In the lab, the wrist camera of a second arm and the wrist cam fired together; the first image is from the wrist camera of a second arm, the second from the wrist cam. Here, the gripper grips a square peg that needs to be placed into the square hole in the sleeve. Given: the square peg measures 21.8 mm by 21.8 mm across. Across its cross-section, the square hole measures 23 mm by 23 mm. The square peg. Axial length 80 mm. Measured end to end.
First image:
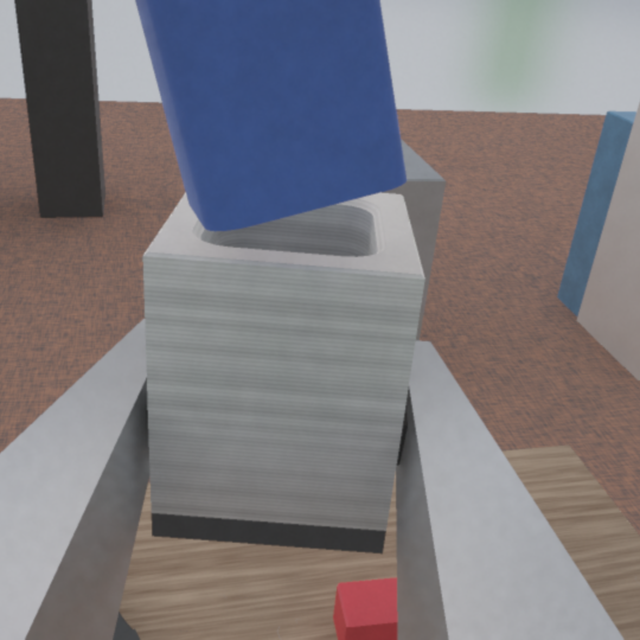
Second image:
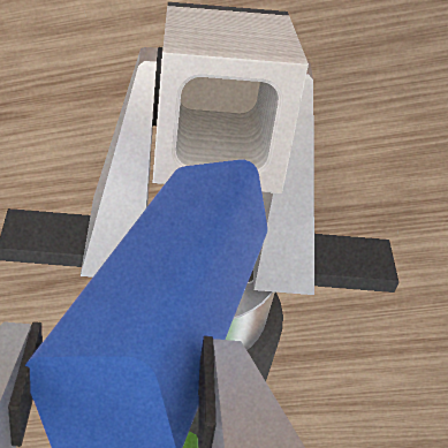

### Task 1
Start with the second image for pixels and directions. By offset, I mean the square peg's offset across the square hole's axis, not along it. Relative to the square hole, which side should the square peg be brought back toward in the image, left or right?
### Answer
Right
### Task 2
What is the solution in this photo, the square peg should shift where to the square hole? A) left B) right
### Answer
B
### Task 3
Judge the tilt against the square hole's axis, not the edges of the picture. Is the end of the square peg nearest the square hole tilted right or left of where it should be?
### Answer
right
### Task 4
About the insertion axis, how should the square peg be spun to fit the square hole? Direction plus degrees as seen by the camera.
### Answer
CW 18°
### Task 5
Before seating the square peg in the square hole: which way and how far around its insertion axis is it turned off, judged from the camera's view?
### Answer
counterclockwise 18°
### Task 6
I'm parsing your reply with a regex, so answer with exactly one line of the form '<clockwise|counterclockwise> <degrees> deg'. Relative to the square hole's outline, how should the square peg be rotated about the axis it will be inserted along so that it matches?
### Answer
clockwise 18 deg
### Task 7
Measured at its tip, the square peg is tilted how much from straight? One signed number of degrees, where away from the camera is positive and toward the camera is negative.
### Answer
+7°
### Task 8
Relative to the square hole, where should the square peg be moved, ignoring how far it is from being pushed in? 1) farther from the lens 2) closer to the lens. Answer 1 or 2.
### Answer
2
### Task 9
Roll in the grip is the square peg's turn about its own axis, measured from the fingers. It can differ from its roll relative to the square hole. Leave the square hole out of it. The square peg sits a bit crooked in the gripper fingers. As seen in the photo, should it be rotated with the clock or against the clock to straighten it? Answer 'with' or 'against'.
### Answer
with
